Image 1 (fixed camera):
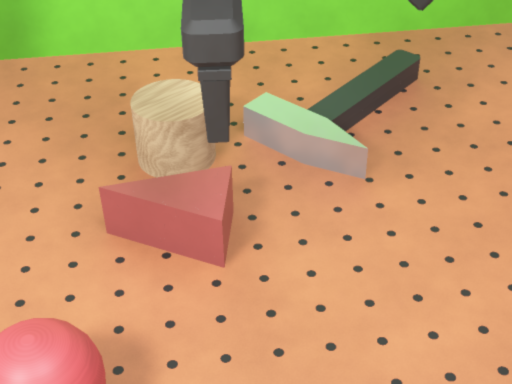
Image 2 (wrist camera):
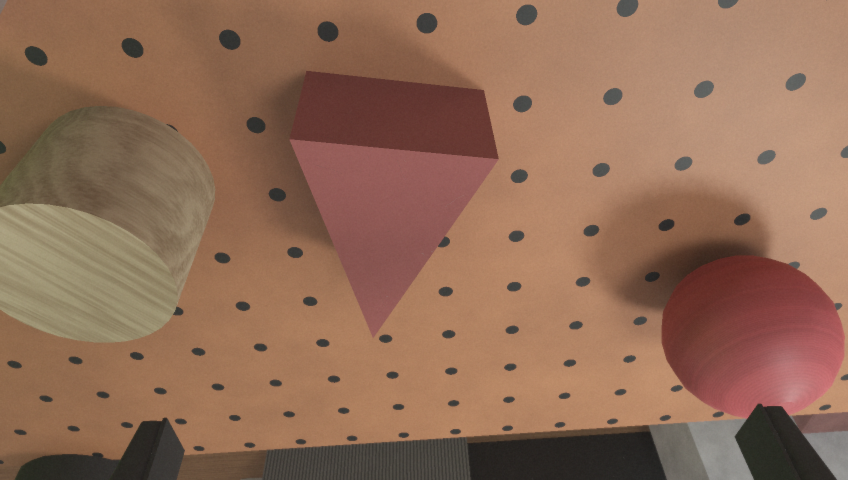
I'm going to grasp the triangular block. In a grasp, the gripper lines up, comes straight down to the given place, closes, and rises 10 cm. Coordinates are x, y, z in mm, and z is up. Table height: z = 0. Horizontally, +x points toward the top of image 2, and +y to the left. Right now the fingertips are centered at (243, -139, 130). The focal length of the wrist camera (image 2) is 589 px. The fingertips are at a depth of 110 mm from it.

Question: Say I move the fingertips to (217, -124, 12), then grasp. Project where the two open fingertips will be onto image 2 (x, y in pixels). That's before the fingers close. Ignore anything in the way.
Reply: (246, 170) and (538, 167)

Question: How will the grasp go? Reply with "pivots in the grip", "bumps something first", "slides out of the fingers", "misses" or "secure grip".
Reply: secure grip
